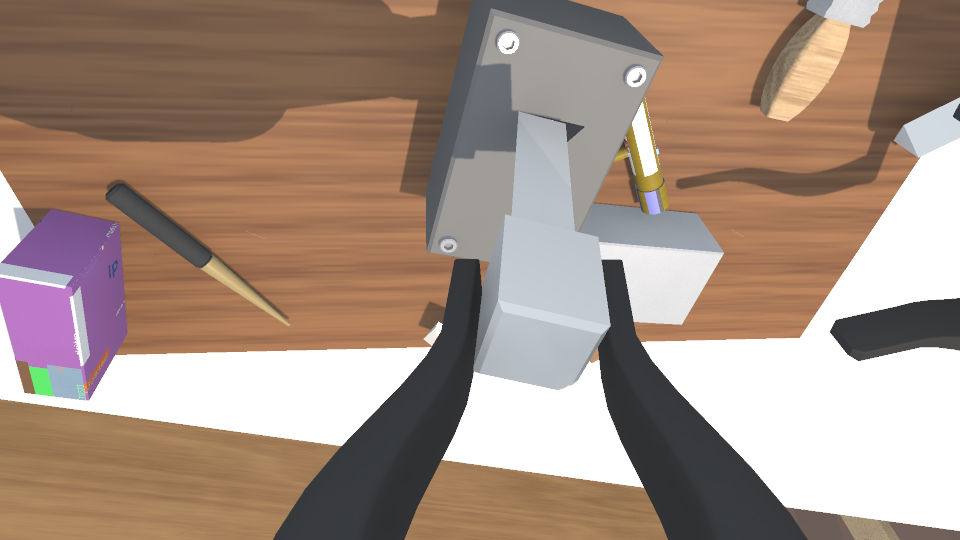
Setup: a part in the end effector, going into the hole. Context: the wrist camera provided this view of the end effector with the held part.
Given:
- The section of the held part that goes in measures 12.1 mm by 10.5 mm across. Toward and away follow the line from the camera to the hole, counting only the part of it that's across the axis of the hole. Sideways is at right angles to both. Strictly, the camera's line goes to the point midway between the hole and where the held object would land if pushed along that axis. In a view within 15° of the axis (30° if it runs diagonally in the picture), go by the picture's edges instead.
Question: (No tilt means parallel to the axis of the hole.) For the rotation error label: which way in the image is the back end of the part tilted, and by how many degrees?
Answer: Left, 9°

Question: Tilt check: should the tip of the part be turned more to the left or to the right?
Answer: left

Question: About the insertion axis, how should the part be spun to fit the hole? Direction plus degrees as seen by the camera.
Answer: CW 2°

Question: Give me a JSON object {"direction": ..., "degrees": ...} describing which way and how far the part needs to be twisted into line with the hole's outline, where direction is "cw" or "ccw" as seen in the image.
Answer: {"direction": "cw", "degrees": 2}

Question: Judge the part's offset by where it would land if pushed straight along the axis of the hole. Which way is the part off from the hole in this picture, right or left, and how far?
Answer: Left, 4 mm

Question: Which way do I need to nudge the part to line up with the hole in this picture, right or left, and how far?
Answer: Right, 4 mm

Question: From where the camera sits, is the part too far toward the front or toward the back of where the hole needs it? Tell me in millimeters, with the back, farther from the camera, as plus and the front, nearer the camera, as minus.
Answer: -4 mm
